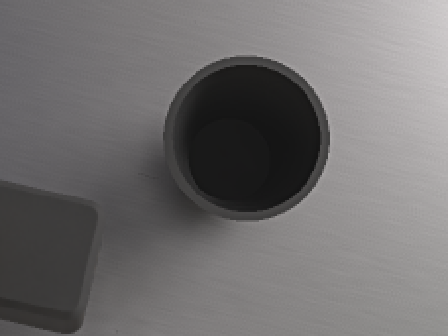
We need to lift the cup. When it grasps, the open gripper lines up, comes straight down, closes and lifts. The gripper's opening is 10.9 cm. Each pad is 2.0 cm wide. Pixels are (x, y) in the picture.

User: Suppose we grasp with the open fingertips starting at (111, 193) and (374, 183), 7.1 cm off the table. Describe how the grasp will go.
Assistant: It's held firmly, and lifts cleanly.
